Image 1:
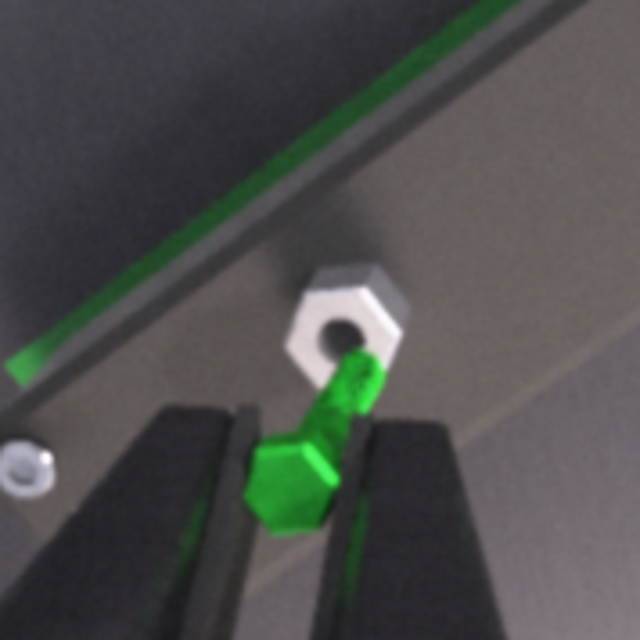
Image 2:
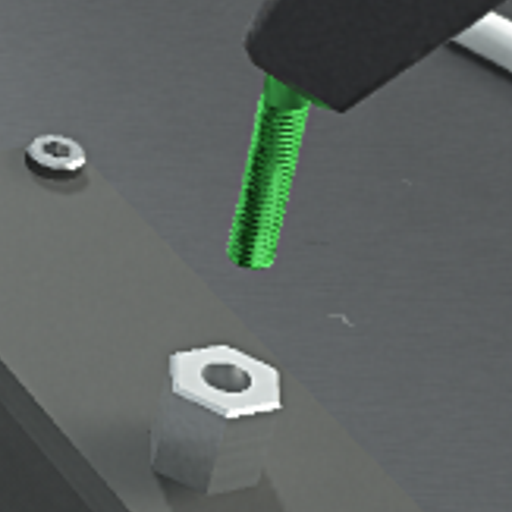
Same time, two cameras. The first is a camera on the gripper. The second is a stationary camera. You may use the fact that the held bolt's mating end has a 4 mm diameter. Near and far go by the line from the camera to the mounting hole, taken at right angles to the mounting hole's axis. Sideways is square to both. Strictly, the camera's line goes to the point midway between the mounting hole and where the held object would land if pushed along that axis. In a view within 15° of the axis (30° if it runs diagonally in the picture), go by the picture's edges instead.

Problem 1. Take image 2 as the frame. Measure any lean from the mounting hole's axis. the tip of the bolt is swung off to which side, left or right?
right
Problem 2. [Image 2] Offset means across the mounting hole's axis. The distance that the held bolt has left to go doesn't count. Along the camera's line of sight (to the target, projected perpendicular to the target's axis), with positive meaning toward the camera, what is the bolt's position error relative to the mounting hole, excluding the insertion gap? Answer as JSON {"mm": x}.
{"mm": -3.1}
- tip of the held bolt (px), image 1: [361, 372]
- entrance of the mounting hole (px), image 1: [341, 341]
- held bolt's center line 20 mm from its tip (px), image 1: [316, 445]
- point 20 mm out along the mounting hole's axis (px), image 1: [304, 416]
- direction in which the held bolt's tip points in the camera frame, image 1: [0.06, -0.24, 0.97]
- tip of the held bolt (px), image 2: [250, 257]
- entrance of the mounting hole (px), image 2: [226, 377]
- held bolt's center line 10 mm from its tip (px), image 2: [272, 157]
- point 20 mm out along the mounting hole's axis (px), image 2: [281, 180]
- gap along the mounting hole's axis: 10.3 mm
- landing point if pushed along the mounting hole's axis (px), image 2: [222, 355]
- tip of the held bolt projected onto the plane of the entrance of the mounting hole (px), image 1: [376, 336]
